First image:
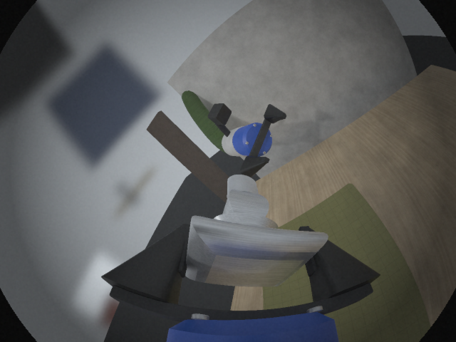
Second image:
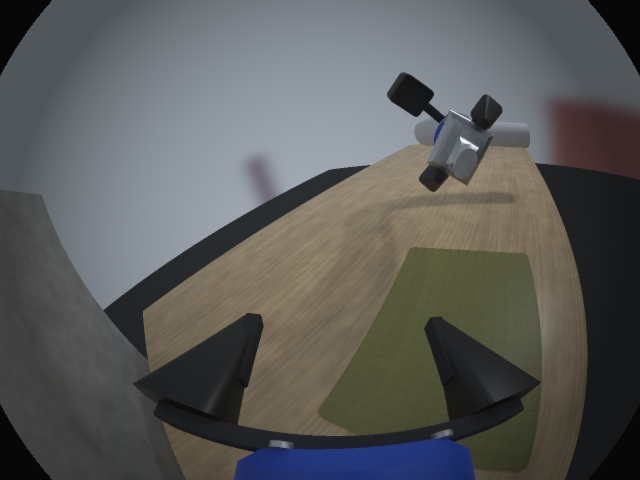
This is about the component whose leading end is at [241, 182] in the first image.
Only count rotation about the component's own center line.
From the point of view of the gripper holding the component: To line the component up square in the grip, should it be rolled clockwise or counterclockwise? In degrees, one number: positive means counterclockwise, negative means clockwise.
12.5
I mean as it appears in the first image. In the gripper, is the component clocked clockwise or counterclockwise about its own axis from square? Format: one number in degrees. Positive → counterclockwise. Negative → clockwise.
-12.5
